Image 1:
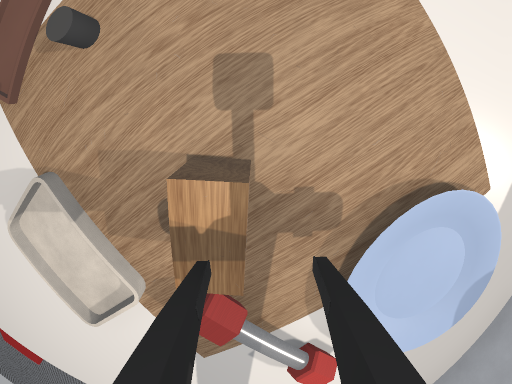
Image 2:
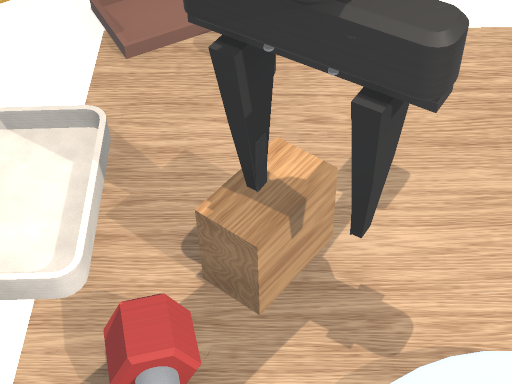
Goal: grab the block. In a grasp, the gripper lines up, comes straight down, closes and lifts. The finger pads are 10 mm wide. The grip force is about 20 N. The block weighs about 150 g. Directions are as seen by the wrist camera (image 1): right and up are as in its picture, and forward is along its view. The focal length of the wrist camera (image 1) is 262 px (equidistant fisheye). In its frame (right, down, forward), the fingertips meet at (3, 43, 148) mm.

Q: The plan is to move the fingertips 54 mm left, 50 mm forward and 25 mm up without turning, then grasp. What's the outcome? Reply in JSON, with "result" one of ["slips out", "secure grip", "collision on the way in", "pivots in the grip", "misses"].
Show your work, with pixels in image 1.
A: Open fingertips: (155, 215) and (228, 214)
Their height above the table: 22 mm
Way in: a finger hits the block at (221, 235).
Answer: {"result": "collision on the way in"}
